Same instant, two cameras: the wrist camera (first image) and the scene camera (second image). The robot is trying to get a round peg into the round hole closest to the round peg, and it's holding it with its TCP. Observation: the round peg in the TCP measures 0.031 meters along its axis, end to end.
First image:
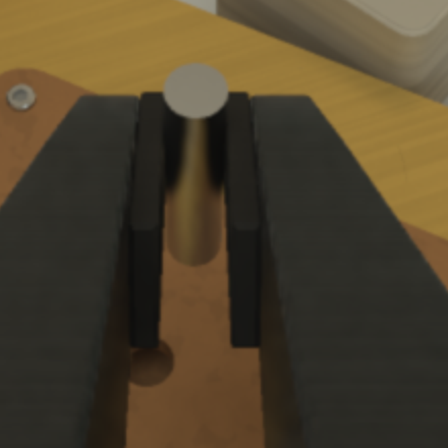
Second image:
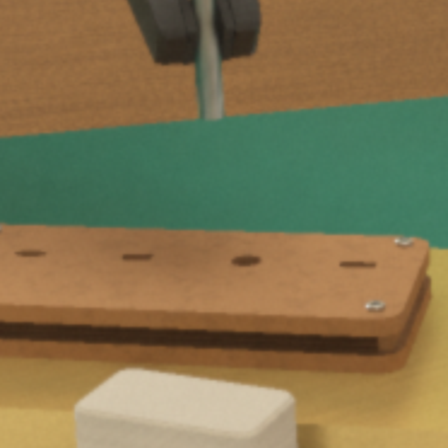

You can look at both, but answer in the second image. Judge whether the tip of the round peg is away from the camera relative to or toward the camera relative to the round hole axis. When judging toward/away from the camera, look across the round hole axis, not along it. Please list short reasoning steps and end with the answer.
The second image: leading end at (211, 116), round hole at (246, 260)
The first image: leading end at (193, 241), round hole at (146, 361)
Let g be the gap along the axis, d the offset away from the second image's camera, and s the offset to the right in the second image
s ≈ -5.9 mm
In the second image it looks 30.8 mm out along the axis: 0.95 g + 0.32 d = 30.8
In the first image it looks 12.4 mm out along the axis: 0.41 g - 0.87 d + 0.26 s = 12.4
Solving: g = 32.6 mm, d = -0.6 mm
Answer: toward
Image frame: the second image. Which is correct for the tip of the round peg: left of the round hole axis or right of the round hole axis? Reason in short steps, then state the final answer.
Leading end at (211, 116), round hole at (246, 260)
Gap along the axis ≈ 32.7 mm
Pushed straight in, it lands at (219, 263)
Its miss has a component of 26.7 px left
Scale that way ≈ 4.54 px/mm
Offset = 26.7 / 4.54 = 5.9 mm
Answer: left
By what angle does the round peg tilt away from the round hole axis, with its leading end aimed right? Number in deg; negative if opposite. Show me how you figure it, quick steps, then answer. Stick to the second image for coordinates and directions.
Leading end at (211, 116)
20 mm back along its center line: (205, 25)
If it were straight, that would be at (206, 26)
The difference has a component of 1.0 px left
At about 4.57 px/mm, that's 1.0 / 4.57 = 0.2 mm
Its top leans asin(0.2 / 20) = 1° that way, so its leading end points right
Answer: 1
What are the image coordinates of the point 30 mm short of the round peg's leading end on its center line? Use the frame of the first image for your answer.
(195, 95)
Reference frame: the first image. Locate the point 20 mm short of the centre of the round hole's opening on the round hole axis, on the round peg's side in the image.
(142, 289)
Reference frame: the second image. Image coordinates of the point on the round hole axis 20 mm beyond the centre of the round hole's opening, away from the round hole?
(241, 171)
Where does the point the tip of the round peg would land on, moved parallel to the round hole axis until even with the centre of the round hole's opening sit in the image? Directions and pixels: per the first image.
(194, 365)
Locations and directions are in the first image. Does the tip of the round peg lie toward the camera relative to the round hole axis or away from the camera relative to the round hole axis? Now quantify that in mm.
toward, 0.8 mm
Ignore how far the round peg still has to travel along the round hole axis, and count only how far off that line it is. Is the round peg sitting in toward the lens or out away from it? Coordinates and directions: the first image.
in
